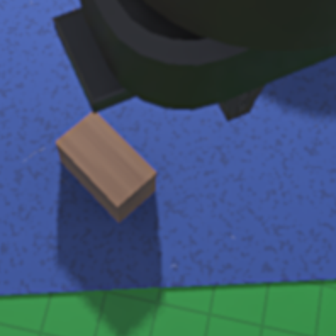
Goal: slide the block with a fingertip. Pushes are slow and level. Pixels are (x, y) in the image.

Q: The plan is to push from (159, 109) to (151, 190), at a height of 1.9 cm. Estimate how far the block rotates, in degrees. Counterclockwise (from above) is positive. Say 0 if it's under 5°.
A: -20

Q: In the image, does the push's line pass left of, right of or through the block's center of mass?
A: Right of it

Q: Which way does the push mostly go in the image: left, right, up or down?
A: down
